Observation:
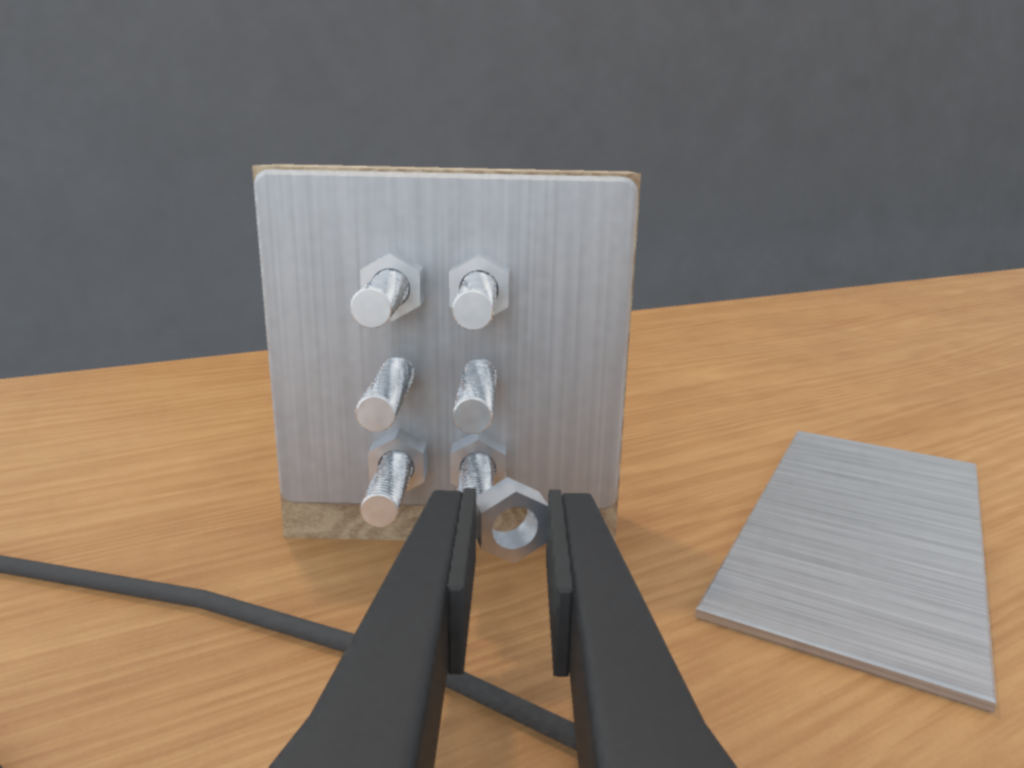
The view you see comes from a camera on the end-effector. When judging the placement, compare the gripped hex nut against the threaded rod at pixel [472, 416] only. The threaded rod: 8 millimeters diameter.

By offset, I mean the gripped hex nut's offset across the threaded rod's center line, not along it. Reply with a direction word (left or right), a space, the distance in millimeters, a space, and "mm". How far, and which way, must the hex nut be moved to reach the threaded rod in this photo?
left 8.4 mm
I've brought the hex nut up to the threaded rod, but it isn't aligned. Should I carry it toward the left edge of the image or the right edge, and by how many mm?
The left edge, 8.4 mm
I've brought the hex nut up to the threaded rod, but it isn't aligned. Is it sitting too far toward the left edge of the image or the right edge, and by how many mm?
The right edge, 8.4 mm
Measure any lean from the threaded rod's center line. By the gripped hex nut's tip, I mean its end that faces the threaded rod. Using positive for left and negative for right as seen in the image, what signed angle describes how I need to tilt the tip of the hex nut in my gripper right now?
-15°
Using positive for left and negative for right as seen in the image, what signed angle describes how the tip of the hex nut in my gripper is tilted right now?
15°
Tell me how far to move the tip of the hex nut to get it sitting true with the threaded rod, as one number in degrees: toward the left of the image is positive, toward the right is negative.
-15°
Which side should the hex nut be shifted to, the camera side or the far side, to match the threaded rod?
The camera side, 15.9 mm.
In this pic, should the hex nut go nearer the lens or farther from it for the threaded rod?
Nearer
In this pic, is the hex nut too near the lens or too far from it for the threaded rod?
Too far
